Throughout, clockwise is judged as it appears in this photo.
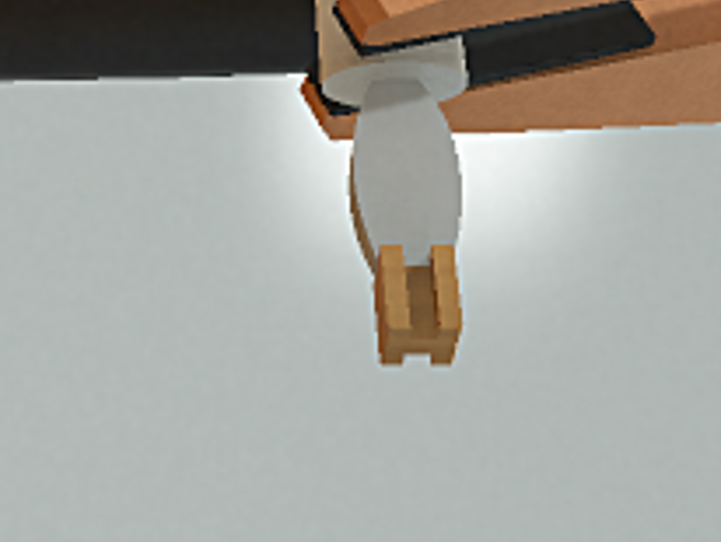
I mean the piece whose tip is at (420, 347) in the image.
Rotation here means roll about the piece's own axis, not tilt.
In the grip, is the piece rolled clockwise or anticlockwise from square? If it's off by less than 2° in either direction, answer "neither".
Anticlockwise
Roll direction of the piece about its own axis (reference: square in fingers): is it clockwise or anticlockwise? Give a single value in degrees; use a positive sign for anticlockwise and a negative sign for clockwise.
12
